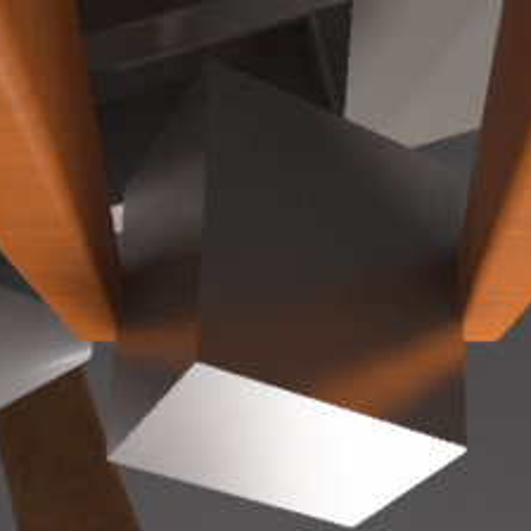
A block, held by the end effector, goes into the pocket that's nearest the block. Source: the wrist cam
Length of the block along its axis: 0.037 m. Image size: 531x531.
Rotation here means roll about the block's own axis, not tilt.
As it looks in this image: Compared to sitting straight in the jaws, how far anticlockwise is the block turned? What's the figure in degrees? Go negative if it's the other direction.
-29.9

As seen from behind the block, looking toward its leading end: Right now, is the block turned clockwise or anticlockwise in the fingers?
clockwise

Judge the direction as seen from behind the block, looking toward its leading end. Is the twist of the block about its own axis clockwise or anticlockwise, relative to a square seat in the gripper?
clockwise

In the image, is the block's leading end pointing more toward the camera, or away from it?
away

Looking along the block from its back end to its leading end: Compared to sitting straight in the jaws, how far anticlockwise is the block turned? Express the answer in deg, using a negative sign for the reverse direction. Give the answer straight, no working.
-29.9
